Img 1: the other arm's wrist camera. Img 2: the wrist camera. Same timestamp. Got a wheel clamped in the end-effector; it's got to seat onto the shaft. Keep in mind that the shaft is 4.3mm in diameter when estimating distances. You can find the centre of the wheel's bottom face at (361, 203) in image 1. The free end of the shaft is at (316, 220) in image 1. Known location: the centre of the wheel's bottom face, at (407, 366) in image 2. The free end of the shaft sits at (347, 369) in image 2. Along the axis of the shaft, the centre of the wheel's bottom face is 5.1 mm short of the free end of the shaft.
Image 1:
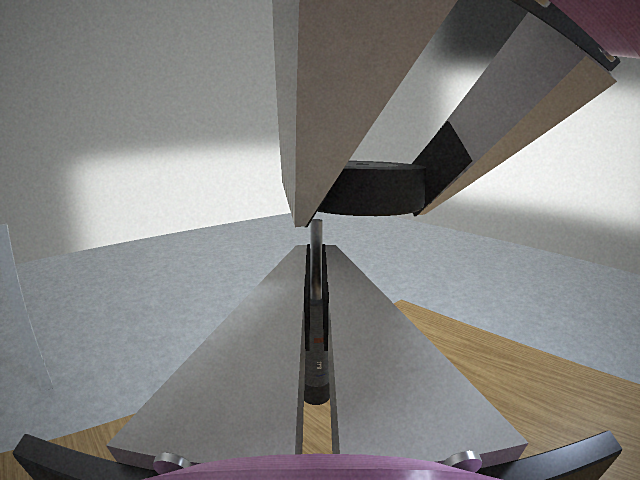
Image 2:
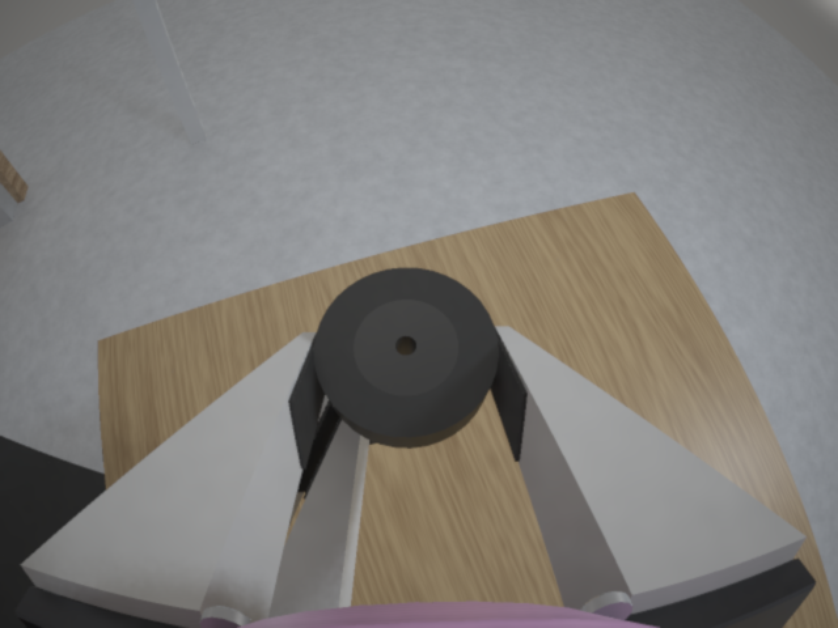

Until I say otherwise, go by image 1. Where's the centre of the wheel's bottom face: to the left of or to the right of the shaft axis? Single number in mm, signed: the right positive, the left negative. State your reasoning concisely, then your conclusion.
Lower end at (361, 203), shaft at (316, 220)
Gap along the axis ≈ 5.1 mm
Pushed straight on, it lands at (360, 217)
Its miss has a component of 44.2 px to the right
Scale that way ≈ 2.78 px/mm
Offset = 44.2 / 2.78 = 15.9 mm
Answer: 15.9
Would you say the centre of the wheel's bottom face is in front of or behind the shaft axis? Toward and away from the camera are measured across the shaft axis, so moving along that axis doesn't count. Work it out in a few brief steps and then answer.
Image 1: lower end at (361, 203), shaft at (316, 220)
Image 2: lower end at (407, 366), shaft at (347, 369)
Let g be the gap along the axis, d the offset away from image 1's camera, and s the offset to the right in image 1
s ≈ 15.9 mm
In image 1 it looks 6.3 mm out along the axis: 0.98 g + 0.22 d - 0.01 s = 6.3
In image 2 it looks 15.6 mm across the axis (right is positive): 0.76 d + 0.65 s = 15.6
Solving: g = 5.0 mm, d = 6.9 mm
Answer: Behind
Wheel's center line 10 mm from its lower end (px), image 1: (361, 176)
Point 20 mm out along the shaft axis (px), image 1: (316, 163)
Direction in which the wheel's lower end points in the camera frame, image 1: [0.00, 0.96, 0.28]
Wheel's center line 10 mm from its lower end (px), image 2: (406, 352)
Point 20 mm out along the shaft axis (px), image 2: (336, 341)
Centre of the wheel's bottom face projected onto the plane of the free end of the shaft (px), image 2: (407, 373)
